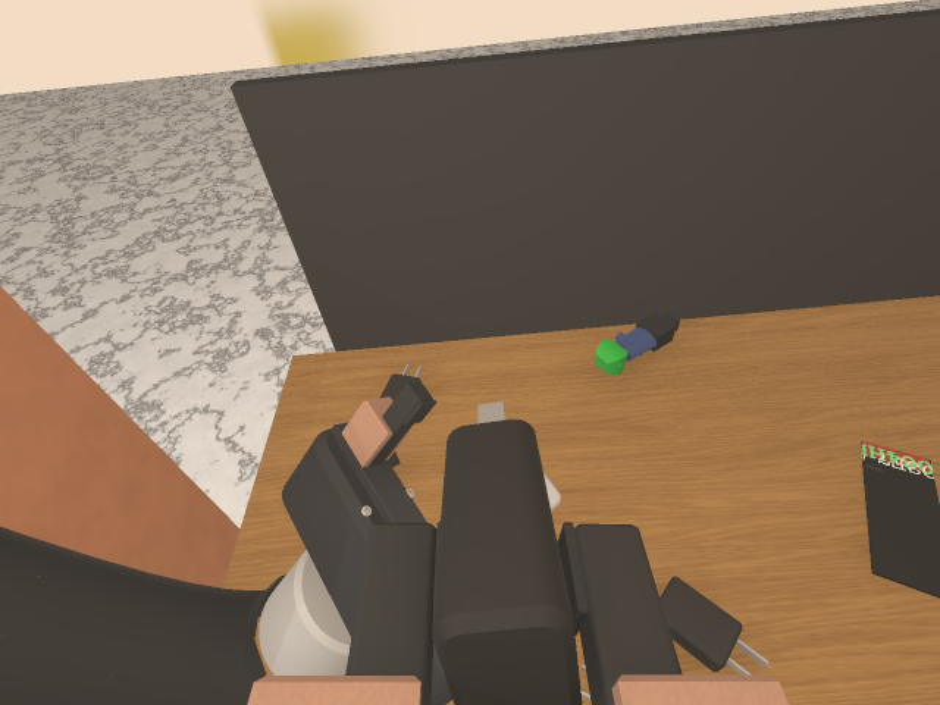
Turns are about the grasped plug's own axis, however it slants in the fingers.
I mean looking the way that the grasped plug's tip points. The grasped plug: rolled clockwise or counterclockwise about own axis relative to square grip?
counterclockwise
